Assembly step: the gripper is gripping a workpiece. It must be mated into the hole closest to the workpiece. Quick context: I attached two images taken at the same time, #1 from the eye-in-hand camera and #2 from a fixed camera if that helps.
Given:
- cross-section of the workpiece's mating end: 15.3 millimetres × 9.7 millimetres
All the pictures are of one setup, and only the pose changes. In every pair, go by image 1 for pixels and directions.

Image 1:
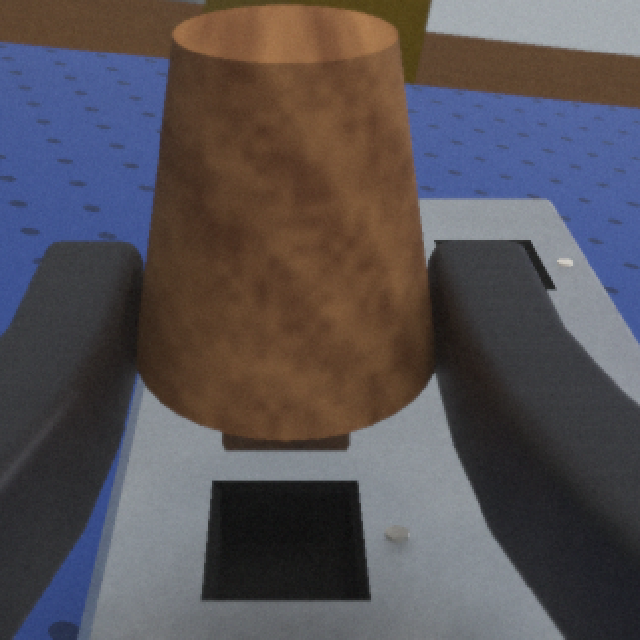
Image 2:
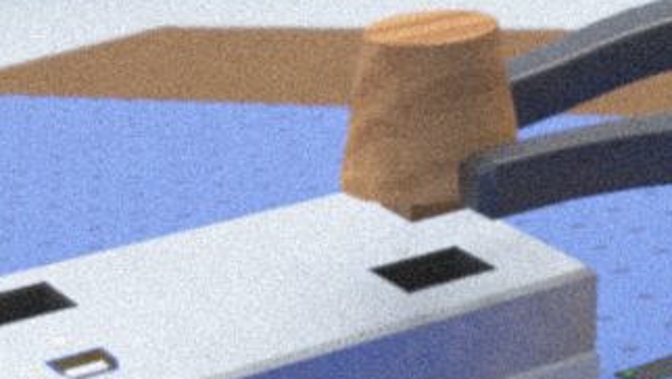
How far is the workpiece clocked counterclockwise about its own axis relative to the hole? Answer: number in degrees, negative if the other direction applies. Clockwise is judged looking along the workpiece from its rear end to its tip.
0

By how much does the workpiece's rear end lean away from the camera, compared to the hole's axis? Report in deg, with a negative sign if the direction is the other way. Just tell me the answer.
0

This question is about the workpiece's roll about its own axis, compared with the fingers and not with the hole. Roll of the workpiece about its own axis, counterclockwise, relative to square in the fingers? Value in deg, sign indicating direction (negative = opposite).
0

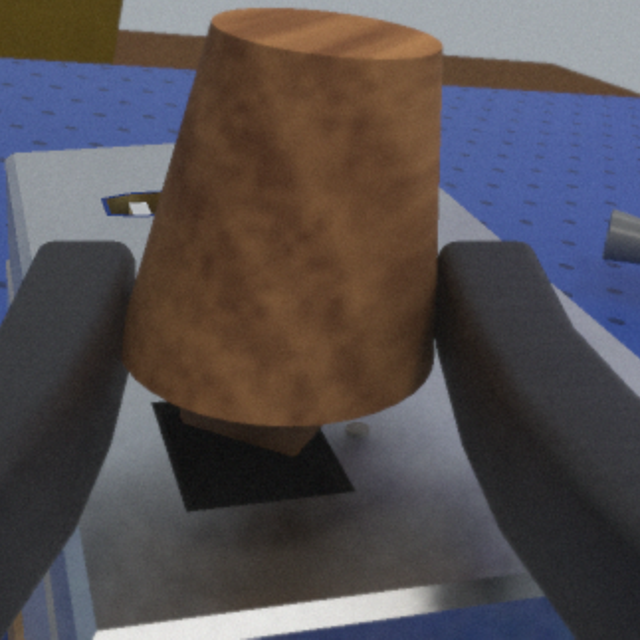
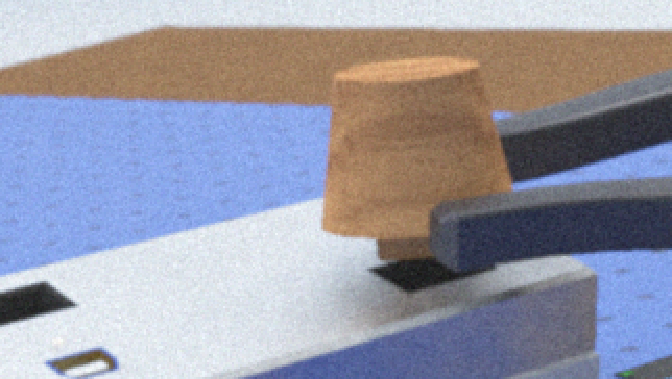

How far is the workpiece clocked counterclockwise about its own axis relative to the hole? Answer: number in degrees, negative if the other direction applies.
-34

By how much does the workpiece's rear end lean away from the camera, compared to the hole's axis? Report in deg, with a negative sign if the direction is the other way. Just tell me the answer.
+2

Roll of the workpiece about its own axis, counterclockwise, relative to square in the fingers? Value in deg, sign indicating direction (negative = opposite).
-20
